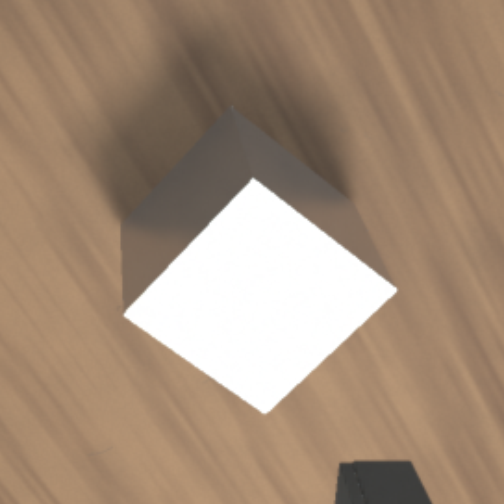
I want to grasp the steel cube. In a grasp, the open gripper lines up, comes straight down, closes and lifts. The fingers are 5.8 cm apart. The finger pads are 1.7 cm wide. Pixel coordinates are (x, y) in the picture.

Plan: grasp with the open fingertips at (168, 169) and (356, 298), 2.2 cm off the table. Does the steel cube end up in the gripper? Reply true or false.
true
